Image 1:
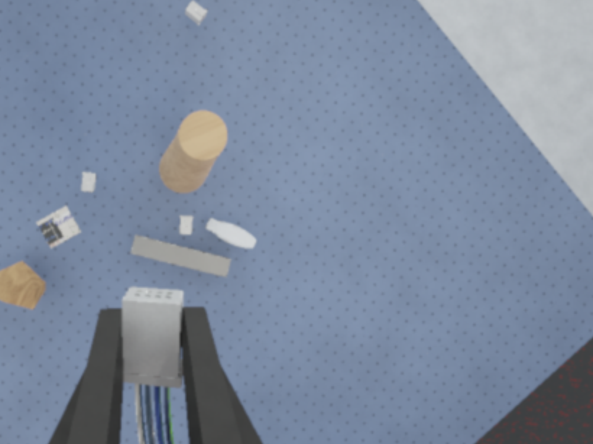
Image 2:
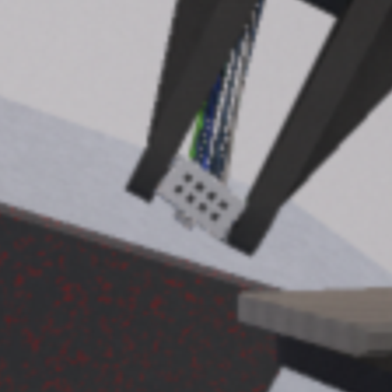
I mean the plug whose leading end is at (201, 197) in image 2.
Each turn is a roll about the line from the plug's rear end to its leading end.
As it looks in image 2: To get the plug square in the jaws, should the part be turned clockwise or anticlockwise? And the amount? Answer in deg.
9 degrees anticlockwise

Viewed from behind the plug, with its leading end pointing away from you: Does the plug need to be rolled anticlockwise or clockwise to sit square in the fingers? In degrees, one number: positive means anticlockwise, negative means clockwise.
-9

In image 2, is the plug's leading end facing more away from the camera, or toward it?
toward
